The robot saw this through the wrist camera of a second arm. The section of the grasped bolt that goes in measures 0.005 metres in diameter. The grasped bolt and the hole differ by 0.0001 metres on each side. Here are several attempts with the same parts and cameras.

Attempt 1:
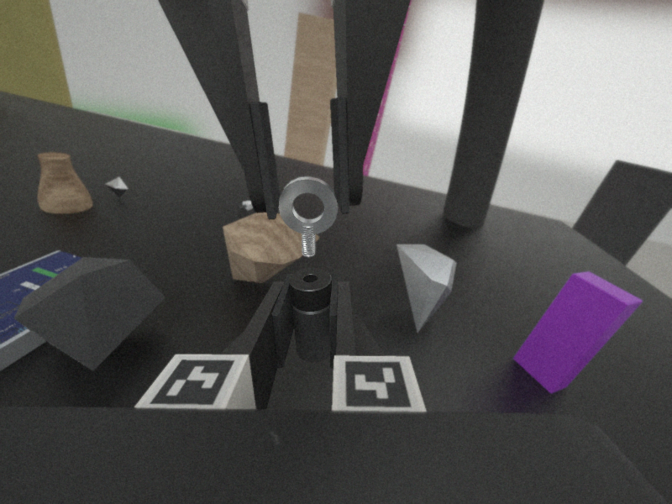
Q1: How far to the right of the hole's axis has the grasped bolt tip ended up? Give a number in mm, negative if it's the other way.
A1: -0.1

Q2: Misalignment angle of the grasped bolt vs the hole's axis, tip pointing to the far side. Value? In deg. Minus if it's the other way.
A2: 3

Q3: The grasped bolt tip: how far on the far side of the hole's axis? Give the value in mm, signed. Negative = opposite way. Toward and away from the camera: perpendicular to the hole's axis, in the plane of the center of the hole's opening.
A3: 4.2
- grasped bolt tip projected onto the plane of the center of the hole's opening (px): x=309, y=272
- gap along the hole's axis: 8.1 mm

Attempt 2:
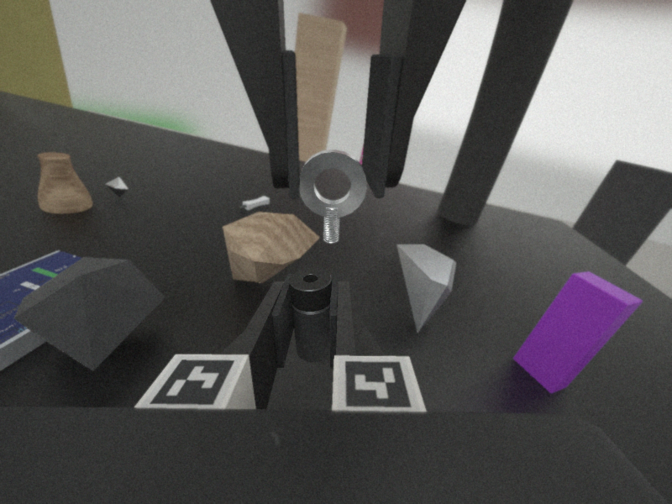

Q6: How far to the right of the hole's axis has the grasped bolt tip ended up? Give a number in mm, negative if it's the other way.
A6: 7.7

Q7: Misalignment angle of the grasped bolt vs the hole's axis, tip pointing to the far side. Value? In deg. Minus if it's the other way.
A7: 5

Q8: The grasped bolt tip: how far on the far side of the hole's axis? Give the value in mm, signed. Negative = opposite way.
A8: -5.0
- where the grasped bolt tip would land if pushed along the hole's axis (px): x=332, y=284
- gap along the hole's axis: 17.9 mm

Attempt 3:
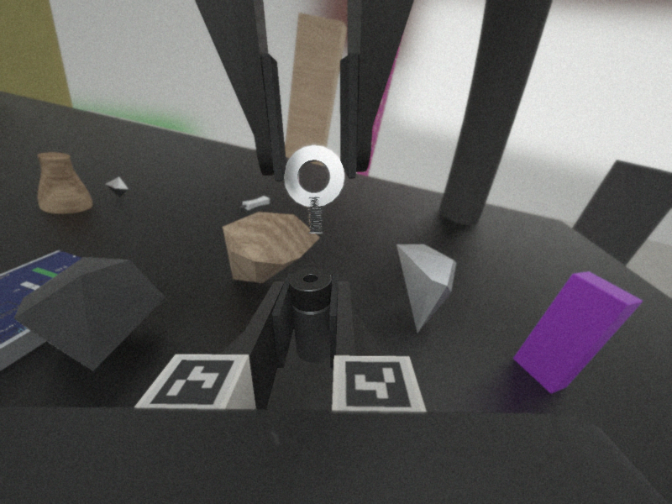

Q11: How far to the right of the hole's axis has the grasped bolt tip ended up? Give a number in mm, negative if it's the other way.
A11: 2.7

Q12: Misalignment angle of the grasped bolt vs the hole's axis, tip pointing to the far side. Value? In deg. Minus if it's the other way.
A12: -26

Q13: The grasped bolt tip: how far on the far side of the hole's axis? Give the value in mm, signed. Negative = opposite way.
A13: -2.0
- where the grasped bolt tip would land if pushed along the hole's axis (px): x=317, y=280
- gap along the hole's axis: 18.8 mm

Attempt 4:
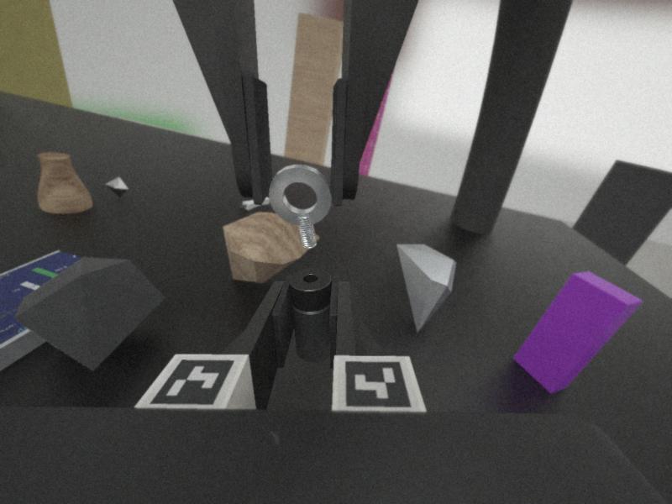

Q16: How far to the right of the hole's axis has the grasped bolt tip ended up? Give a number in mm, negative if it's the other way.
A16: 0.5

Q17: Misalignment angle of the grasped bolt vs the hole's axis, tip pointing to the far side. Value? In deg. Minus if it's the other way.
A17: 6

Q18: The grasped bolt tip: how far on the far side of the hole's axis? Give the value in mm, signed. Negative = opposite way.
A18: 1.4
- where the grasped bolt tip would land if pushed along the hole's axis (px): x=311, y=275
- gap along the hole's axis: 13.0 mm

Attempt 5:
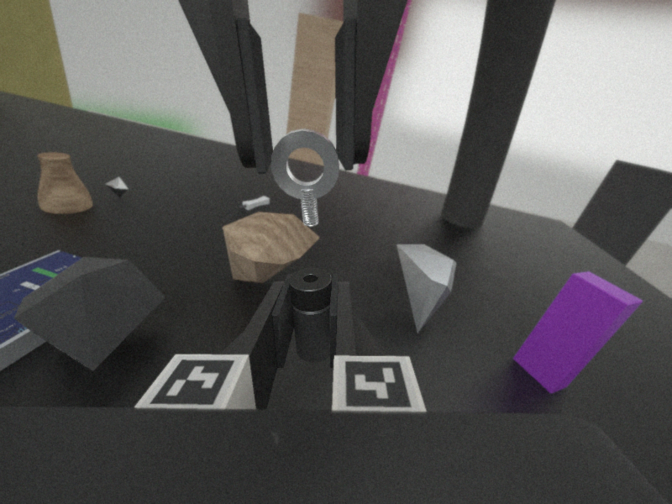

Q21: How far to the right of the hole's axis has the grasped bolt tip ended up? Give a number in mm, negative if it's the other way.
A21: 1.3

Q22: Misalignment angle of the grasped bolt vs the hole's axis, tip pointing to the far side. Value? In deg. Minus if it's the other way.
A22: 3

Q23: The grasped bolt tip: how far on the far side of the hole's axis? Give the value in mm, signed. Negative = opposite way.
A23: -2.8
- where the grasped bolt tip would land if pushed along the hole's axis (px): x=314, y=282
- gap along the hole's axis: 23.0 mm

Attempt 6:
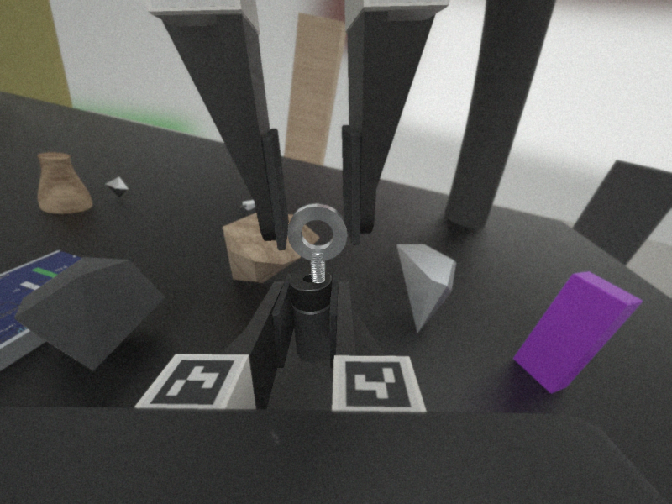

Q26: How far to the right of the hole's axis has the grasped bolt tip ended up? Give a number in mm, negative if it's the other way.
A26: 2.8

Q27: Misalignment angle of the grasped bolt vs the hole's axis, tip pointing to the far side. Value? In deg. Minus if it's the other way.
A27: 0

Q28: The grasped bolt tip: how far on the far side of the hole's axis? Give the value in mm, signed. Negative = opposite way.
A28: -2.5
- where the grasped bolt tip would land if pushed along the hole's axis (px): x=318, y=281
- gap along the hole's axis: 0.7 mm

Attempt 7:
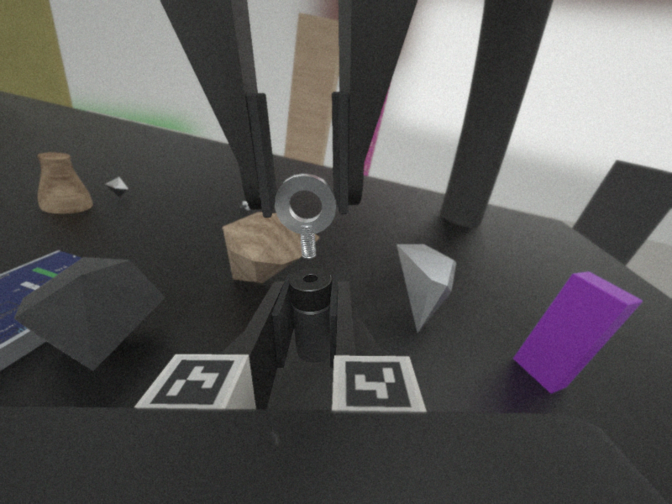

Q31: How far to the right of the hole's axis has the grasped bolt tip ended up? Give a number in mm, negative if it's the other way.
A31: 0.0

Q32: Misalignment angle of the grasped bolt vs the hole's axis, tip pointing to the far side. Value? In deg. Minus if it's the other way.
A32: 0

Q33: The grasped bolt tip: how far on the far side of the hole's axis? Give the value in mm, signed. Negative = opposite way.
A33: 0.0
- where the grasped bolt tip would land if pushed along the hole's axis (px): x=310, y=278
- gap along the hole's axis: 9.7 mm

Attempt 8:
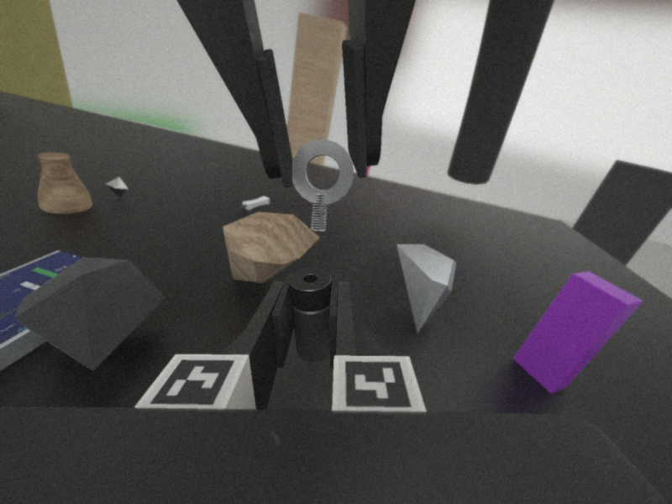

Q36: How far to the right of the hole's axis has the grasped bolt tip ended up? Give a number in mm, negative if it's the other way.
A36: 3.6

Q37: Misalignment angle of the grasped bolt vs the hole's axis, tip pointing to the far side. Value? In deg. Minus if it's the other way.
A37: -15

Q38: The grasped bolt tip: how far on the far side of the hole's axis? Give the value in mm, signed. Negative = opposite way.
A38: -1.5
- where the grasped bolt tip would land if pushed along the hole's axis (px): x=320, y=279
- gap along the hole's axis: 19.8 mm
